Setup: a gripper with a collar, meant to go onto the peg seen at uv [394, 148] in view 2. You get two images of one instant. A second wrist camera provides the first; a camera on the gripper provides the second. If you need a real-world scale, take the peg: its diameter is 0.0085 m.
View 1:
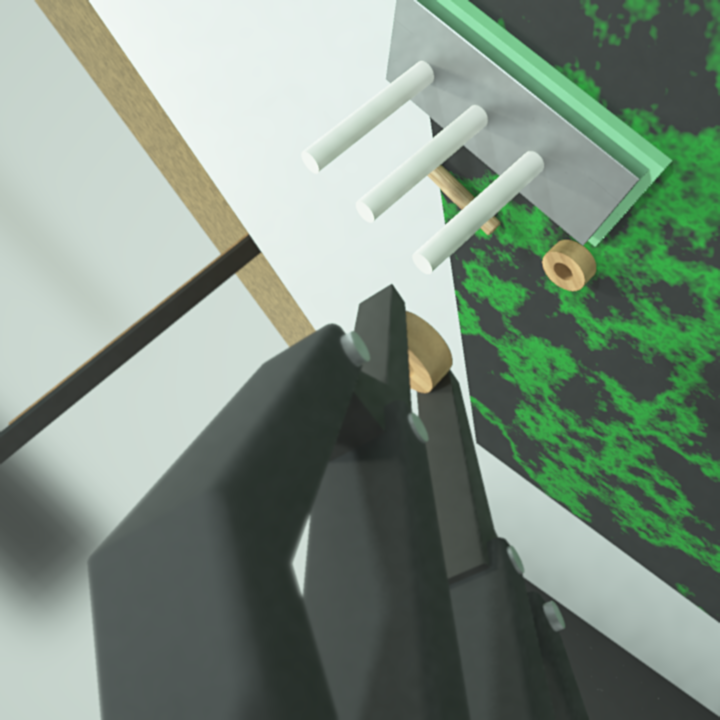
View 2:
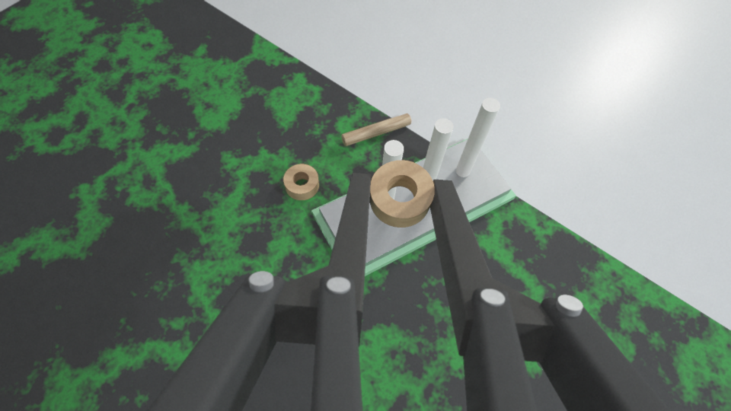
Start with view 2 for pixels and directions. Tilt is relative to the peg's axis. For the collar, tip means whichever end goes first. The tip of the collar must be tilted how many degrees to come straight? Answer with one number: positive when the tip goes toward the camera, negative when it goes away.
+4°
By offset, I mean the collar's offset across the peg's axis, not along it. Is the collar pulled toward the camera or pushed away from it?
pulled
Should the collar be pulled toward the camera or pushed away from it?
pushed
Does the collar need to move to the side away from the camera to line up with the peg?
Yes
